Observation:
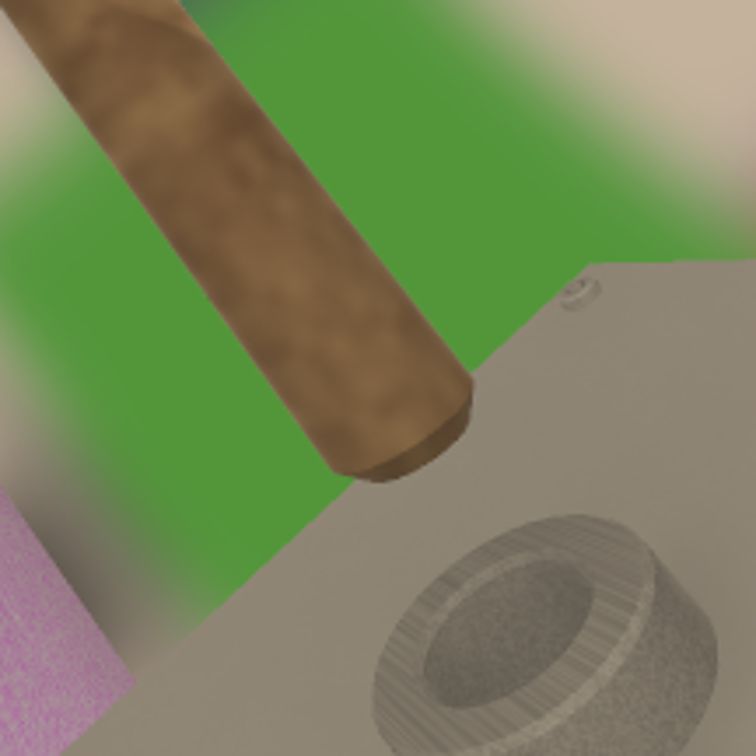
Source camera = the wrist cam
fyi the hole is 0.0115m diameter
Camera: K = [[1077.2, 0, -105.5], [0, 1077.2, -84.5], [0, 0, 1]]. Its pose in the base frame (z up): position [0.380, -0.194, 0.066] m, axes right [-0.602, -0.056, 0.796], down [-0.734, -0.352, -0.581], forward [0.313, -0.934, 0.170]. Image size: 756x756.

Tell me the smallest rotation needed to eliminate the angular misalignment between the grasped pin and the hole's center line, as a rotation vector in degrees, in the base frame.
[0, 4, 3]
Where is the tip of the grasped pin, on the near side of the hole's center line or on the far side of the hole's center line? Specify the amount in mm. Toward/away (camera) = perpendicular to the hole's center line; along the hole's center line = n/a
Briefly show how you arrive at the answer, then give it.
Tip at (418, 446), hole at (499, 624)
Gap along the axis ≈ 7.5 mm
Pushed straight in, it lands at (503, 549)
Its miss has a component of 56.6 px to the far side
Scale that way ≈ 8.67 px/mm
Offset = 56.6 / 8.67 = 6.5 mm
So: 6.5 mm to the far side
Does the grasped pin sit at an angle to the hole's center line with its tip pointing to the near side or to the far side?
Near side
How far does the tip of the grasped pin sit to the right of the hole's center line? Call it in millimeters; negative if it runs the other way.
3.1
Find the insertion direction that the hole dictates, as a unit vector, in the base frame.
[-1.00, -0.04, 0.00]
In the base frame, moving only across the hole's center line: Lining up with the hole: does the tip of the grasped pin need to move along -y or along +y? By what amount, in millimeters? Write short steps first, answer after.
Move right ≈ -3.1 mm, along [-0.01, 0.22, 0.98]
Move to the far side ≈ -6.5 mm, along [0.04, -0.98, 0.22]
y: -3.1 × 0.22 + -6.5 × -0.98 = 5.7 mm
So: 5.7 mm +y
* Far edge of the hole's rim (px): (469, 584)
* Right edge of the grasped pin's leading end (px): (467, 413)
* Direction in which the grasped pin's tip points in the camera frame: [0.54, 0.77, -0.33]
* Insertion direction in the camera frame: [0.60, 0.75, -0.27]
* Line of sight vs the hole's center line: 65°
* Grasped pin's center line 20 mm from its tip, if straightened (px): (211, 198)
